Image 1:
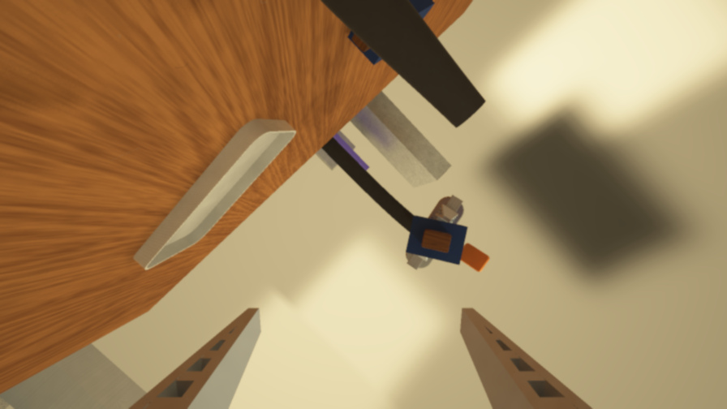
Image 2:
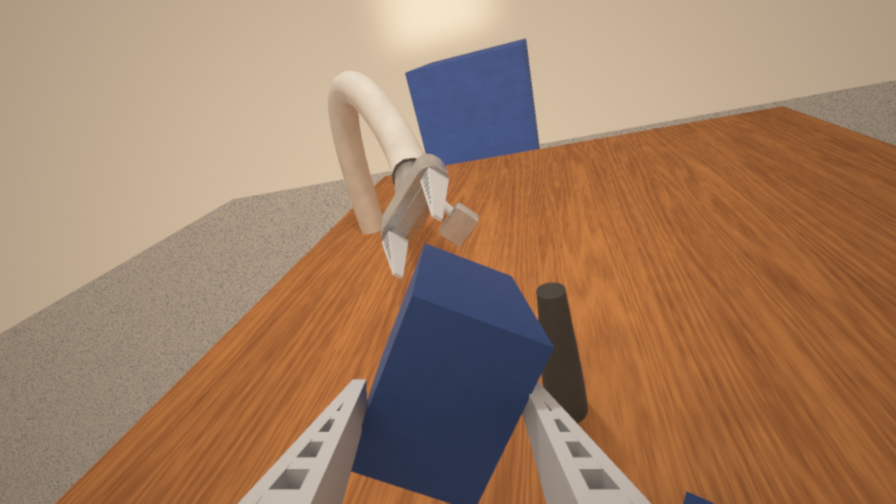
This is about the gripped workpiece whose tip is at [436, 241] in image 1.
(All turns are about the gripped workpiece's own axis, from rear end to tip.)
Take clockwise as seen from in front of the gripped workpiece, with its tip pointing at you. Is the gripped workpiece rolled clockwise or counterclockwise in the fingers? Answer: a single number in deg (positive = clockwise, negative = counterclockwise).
-21
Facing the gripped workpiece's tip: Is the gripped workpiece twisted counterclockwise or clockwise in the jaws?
Counterclockwise
